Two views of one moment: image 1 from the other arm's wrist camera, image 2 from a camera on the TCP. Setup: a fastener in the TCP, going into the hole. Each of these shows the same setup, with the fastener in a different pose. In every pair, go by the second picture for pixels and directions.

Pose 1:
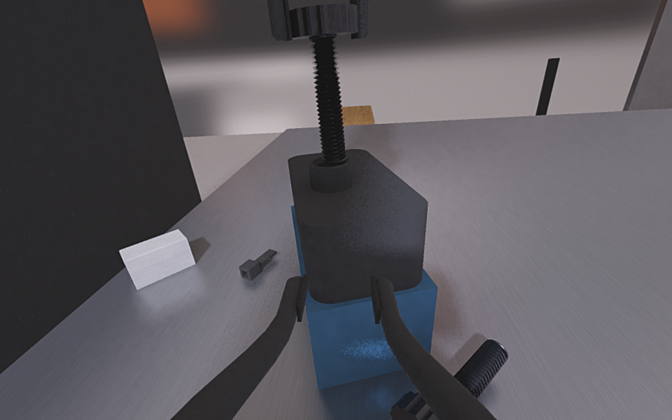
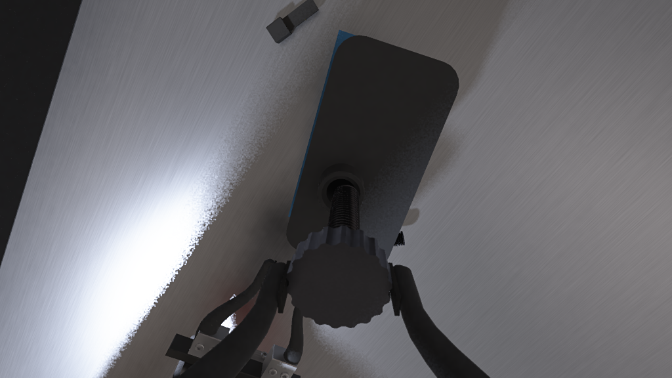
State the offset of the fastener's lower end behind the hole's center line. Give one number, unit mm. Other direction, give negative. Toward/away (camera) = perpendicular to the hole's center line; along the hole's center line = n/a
+0.8
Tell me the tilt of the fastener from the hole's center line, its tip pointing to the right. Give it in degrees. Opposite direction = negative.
+2.4
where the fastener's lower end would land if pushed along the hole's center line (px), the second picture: [346, 195]
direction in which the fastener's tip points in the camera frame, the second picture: [0.06, -0.38, 0.92]
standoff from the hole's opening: 0.6 mm

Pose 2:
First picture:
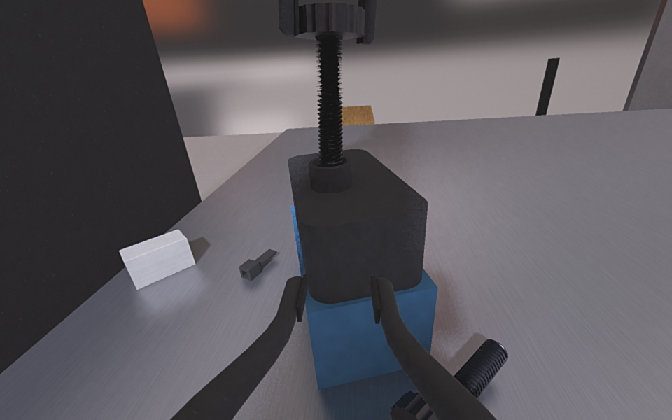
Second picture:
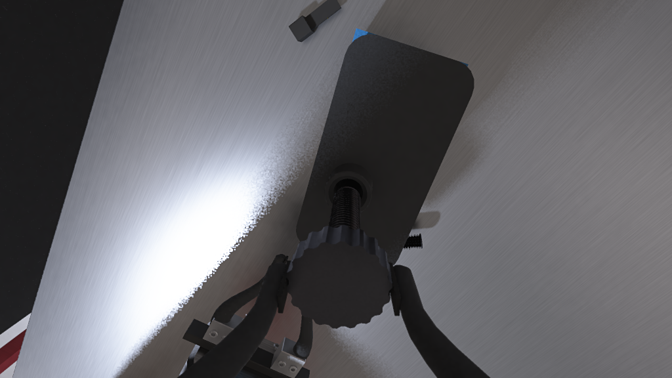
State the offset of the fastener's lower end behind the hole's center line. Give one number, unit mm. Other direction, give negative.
+1.7
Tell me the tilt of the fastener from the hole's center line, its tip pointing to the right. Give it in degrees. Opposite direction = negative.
-3.6
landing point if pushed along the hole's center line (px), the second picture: [347, 197]
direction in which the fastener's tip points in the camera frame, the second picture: [0.07, -0.37, 0.93]
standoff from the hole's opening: 0.5 mm

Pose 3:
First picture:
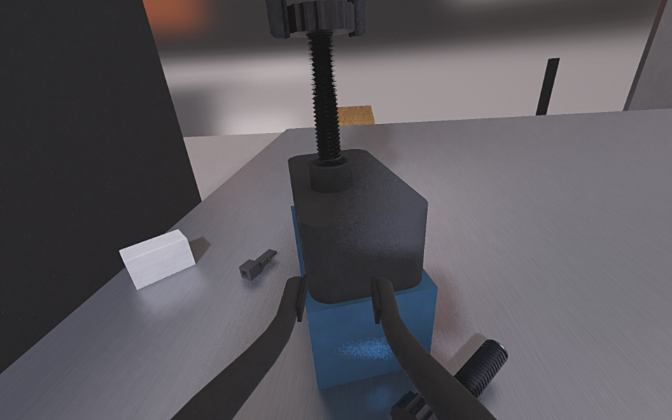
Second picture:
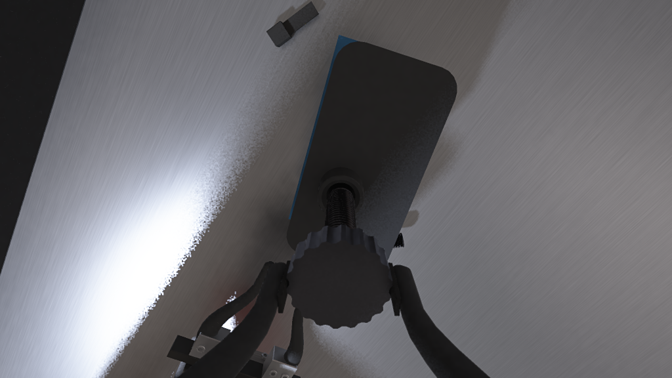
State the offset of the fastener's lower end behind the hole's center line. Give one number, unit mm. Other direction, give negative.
0.0
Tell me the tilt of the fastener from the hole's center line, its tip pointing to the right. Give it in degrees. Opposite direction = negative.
0.0
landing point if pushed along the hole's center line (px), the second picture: [340, 198]
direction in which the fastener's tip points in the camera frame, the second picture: [0.02, -0.36, 0.93]
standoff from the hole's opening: 1.6 mm
